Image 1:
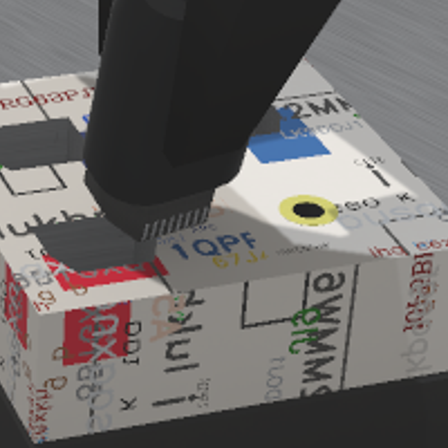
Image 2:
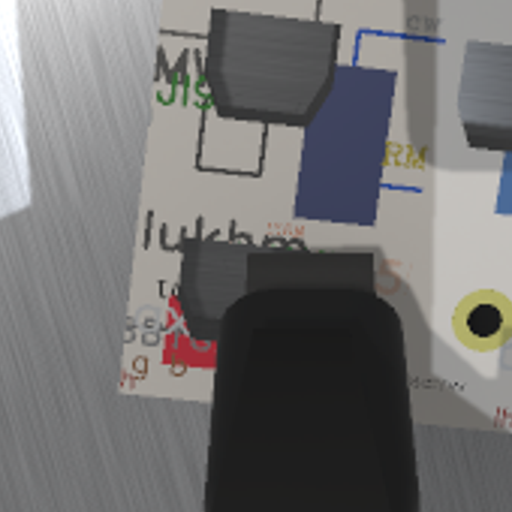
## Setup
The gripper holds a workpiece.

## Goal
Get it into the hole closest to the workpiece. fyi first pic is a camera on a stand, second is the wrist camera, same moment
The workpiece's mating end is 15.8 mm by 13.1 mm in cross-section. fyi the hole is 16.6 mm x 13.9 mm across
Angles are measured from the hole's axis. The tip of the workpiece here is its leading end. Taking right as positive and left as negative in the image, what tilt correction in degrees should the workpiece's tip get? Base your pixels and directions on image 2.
-5°

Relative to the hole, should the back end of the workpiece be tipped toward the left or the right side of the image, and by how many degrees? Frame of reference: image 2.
Toward the right side, 5 degrees

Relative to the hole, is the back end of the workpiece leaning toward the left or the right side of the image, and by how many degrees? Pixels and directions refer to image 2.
Toward the left side, 5 degrees

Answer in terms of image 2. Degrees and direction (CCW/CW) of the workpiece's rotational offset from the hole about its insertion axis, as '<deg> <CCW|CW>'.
8 CCW

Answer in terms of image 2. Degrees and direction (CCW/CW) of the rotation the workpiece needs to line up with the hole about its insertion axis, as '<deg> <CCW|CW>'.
8 CW

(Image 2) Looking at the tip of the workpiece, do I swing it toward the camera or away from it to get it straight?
Away

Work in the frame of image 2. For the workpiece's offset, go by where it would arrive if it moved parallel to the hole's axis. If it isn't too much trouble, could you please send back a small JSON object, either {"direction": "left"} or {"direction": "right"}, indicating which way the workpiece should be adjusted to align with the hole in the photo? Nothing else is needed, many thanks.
{"direction": "left"}

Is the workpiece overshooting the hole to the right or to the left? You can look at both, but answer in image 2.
right
